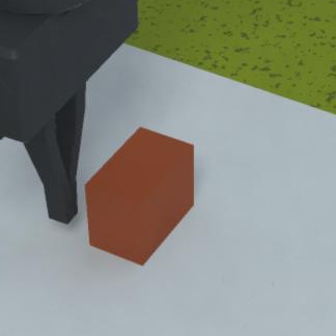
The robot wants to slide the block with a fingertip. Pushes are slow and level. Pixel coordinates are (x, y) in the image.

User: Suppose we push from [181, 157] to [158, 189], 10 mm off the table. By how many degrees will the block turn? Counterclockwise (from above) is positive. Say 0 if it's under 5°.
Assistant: 0
